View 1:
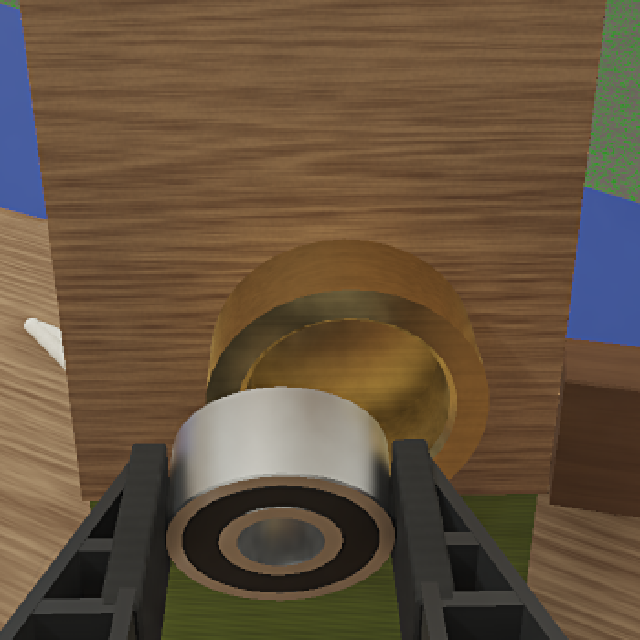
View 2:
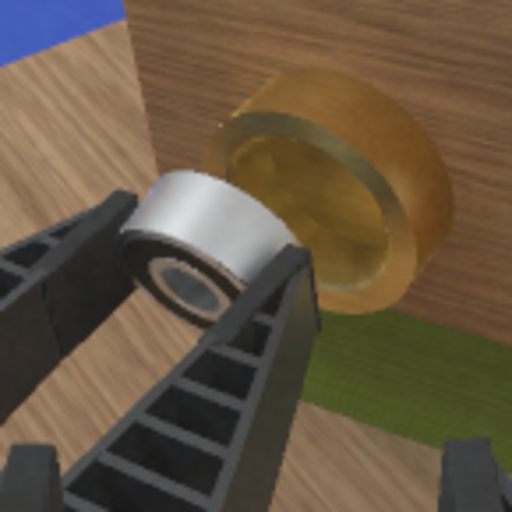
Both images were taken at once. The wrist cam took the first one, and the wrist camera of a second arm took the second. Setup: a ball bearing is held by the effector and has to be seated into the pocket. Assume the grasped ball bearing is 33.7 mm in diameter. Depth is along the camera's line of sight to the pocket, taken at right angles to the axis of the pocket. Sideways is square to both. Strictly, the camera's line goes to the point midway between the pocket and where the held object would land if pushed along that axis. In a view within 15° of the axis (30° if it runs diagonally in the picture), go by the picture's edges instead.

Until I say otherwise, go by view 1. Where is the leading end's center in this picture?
(280, 455)

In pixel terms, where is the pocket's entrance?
(347, 410)

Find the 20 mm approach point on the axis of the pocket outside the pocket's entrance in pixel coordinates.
(355, 503)

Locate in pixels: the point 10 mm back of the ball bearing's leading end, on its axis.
(280, 514)

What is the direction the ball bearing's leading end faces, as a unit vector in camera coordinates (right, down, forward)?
[-0.02, -0.59, 0.81]

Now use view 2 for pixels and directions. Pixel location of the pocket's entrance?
(305, 216)

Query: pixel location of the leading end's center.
(230, 232)

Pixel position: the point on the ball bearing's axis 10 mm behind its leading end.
(202, 272)

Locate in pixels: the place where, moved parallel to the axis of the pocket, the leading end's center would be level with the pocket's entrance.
(257, 204)

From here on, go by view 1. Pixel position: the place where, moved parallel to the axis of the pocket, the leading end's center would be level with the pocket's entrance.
(280, 414)

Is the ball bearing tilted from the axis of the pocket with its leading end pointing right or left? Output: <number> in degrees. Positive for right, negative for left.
0

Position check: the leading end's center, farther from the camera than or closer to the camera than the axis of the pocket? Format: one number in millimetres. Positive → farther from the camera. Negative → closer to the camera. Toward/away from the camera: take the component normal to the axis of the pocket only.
0.3

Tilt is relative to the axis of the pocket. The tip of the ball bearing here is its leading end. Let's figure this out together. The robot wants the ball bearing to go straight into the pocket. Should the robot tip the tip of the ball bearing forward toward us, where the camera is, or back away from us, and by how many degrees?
Back away from us, 13 degrees.

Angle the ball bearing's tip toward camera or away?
away
